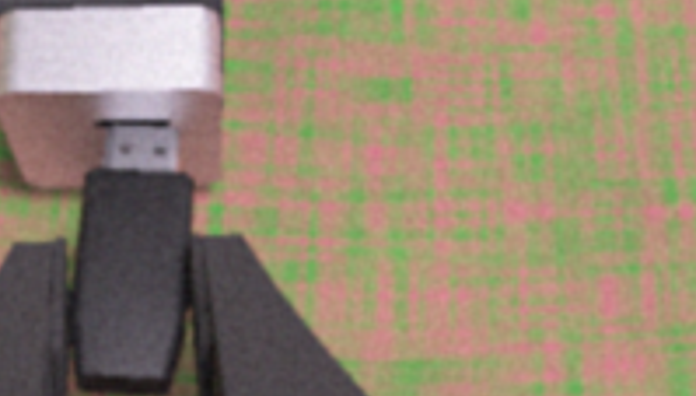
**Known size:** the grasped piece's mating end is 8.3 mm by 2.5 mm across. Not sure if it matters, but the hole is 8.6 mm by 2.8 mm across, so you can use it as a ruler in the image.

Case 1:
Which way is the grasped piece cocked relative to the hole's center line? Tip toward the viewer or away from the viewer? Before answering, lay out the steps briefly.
If it were straight, the grasped piece would be seen about 69° from end-on
It's seen about 59° from end-on
Its tail end leans 69 - 59 = 10° toward the viewer, so its tip points away from the viewer
=> away
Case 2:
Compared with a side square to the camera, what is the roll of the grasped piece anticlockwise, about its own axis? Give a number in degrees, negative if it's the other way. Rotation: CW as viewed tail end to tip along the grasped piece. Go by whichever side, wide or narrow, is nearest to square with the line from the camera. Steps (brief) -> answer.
Across its tip, its midline runs from x=107, y=128 to x=181, y=132
Square to the camera, that would run from x=107, y=127 to x=181, y=133
So it's rolled about 2° anticlockwise
=> 2
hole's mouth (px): x=132, y=123
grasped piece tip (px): x=144, y=130
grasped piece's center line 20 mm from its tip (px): x=130, y=292
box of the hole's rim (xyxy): [93, 118, 171, 128]
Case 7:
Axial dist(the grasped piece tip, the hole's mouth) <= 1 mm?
yes
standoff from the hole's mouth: 0.5 mm
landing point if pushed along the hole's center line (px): x=144, y=126
